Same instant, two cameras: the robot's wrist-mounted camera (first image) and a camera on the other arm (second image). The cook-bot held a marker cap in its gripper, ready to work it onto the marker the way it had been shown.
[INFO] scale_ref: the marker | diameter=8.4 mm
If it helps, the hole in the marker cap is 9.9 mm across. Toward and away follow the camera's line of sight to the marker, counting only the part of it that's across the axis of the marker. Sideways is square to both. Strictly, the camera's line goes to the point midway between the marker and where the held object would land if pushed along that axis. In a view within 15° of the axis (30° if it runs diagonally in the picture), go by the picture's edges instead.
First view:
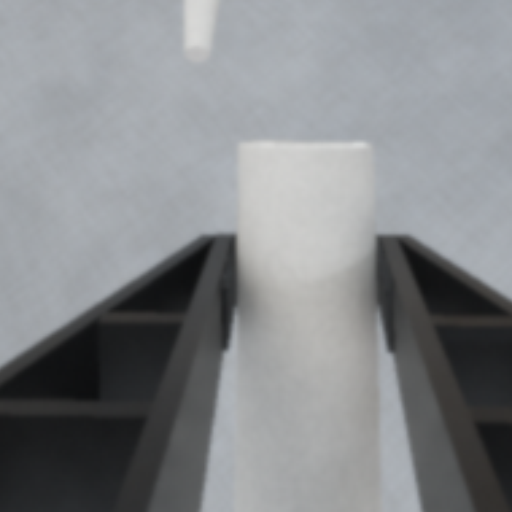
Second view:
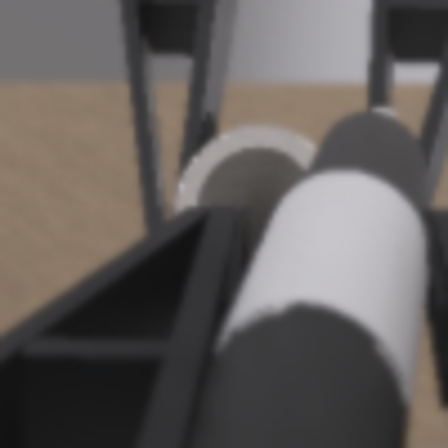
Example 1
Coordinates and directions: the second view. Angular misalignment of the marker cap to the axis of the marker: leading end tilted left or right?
left
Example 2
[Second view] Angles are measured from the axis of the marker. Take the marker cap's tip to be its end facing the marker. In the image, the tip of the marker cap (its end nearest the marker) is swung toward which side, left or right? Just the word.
left
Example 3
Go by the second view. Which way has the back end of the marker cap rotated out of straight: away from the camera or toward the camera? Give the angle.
Away from the camera, 31°
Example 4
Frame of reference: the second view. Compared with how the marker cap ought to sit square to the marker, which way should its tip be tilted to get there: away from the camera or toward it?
Away from the camera
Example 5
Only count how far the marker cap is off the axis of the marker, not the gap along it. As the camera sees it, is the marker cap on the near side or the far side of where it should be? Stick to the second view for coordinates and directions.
the far side
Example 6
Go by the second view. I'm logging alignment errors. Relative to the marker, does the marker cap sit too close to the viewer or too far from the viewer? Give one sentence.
It sits too far from the viewer.
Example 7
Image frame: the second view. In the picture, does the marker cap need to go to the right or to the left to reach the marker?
It needs to go to the right.
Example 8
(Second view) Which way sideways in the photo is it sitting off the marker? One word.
left
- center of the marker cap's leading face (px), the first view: [305, 143]
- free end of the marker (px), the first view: [197, 54]
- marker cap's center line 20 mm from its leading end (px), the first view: [307, 361]
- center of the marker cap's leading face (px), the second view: [256, 209]
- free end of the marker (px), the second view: [382, 123]
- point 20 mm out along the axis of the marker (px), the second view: [399, 60]
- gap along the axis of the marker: 5 mm
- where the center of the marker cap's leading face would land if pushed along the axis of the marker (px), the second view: [247, 229]
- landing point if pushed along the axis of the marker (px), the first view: [304, 103]
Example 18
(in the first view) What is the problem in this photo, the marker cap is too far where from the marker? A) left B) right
B
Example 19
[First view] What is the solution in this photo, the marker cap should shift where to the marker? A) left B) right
A
